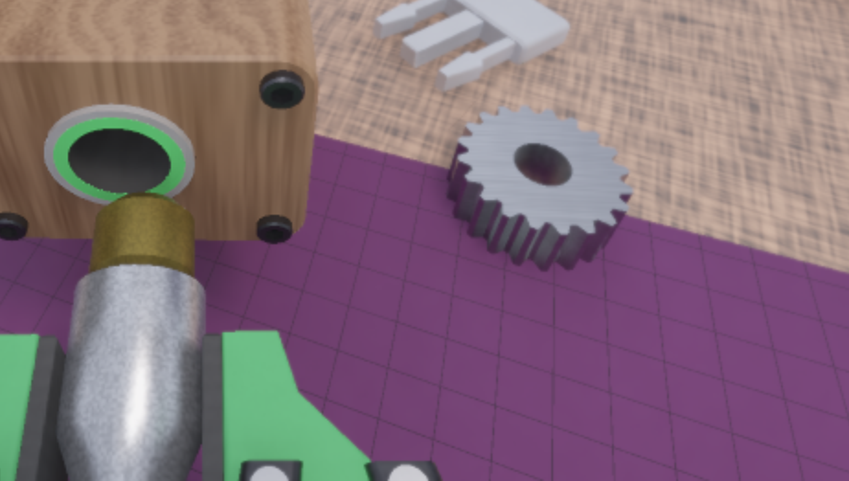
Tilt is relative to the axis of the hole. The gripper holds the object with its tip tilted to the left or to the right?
The tip is tilted to the left.

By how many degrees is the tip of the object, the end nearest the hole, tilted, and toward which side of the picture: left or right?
3° to the left

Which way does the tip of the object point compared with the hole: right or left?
Left

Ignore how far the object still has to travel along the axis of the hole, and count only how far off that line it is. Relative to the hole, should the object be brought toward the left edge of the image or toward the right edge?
It should be brought toward the left edge.

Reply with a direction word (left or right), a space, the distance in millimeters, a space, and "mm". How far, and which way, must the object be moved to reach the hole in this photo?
left 5.3 mm

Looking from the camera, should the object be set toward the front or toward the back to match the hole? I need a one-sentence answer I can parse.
It should be set toward the front.

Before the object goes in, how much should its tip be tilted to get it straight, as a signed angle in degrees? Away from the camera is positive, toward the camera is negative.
+5°

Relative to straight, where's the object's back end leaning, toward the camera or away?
It's leaning away from the camera.

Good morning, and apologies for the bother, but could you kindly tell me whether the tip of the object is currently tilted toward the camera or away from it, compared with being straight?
Toward
